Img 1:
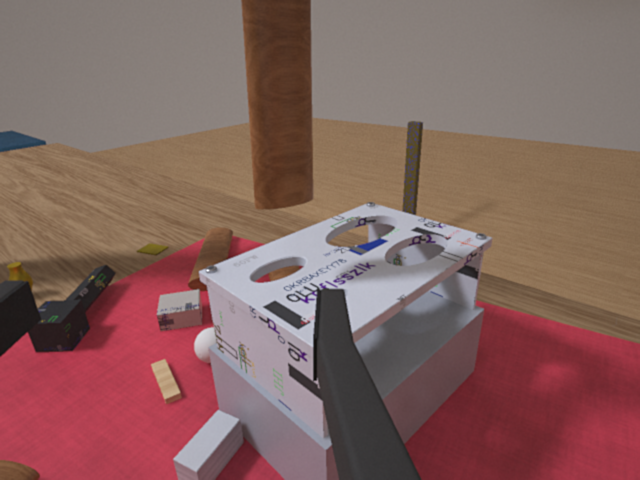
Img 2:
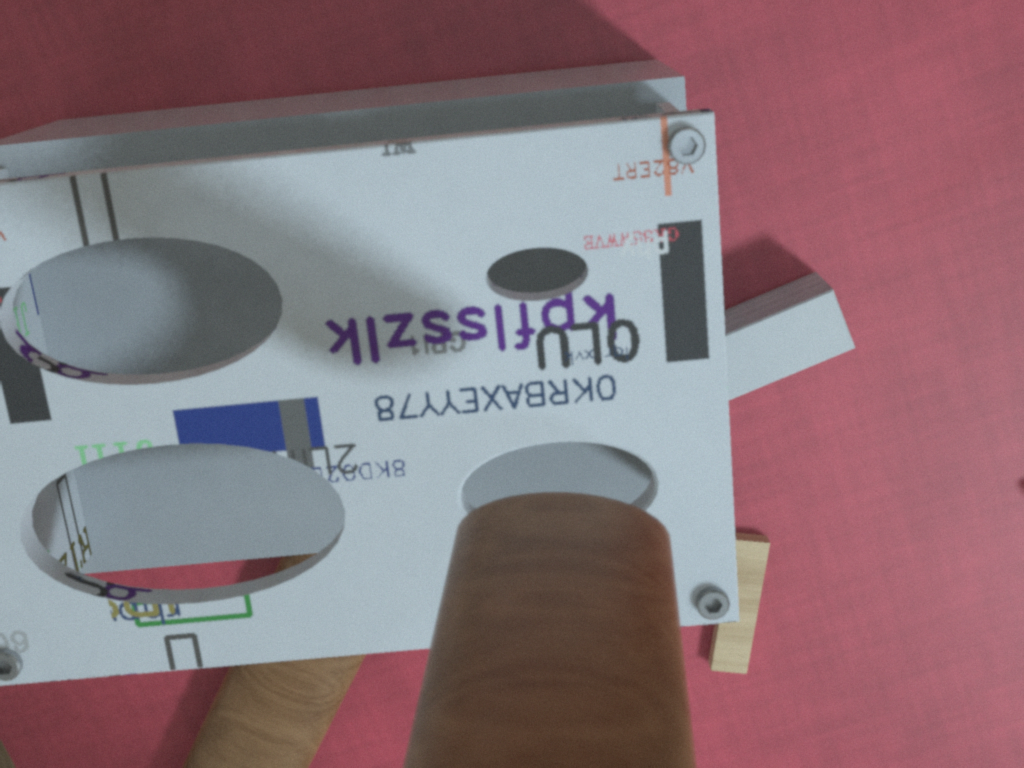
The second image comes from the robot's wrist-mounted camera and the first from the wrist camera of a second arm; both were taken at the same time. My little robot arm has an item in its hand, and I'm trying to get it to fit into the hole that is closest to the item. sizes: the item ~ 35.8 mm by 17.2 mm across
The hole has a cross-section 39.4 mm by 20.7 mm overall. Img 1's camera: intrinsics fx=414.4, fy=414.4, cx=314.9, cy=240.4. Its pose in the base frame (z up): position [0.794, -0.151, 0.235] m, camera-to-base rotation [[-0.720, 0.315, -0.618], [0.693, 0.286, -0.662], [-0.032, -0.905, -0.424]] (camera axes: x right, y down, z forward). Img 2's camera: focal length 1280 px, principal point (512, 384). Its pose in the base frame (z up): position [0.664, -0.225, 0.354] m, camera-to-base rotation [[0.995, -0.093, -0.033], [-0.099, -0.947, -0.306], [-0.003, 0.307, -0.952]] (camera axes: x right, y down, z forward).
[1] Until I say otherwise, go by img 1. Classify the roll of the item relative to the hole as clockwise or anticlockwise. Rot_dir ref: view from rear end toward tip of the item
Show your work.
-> Across its tip, its midline runs from (256, 208) to (311, 197)
Matched to the hole, that would run from (258, 209) to (309, 196)
So it's rolled about 6° clockwise
Answer: Clockwise
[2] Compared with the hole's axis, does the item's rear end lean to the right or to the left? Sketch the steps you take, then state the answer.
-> Tip at (285, 202)
50 mm back along its center line: (281, 104)
If it were straight, that would be at (278, 105)
The difference has a component of 2.8 px to the right
At about 2.05 px/mm, that's 2.8 / 2.05 = 1.4 mm
Its rear end leans asin(1.4 / 50) = 2° that way, so its tip points to the left
Answer: Right
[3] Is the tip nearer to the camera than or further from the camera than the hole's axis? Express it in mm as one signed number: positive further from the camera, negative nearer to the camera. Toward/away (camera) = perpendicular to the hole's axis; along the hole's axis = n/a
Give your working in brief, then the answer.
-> Img 1: tip at (285, 202), hole at (279, 268)
Img 2: tip at (562, 538), hole at (557, 491)
Let g be the gap along the axis, d the offset away from img 1's camera, and s the offset to the right in img 1
s ≈ 5.9 mm
In img 1 it looks 34.8 mm out along the axis: 0.88 g + 0.48 d - 0.01 s = 34.8
In img 2 it looks 0.3 mm across the axis (right is positive): -0.6 d - 0.8 s = 0.3
Solving: g = 44.2 mm, d = -8.4 mm
Answer: -8.4
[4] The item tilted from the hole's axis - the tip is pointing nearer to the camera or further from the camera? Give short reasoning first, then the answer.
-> If it were straight, the item would be seen about 70° from end-on
It's seen about 74° from end-on
Its rear end leans 74 - 70 = 4° further from the camera, so its tip points nearer to the camera
Answer: Nearer
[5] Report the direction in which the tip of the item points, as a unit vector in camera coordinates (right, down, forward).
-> [0.01, 0.93, 0.36]
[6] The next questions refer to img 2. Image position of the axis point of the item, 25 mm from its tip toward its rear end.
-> (558, 616)
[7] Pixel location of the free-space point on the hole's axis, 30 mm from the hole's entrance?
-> (562, 556)
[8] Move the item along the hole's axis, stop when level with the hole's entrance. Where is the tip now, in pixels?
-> (555, 445)
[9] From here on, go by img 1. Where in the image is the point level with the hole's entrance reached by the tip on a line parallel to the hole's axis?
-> (289, 274)
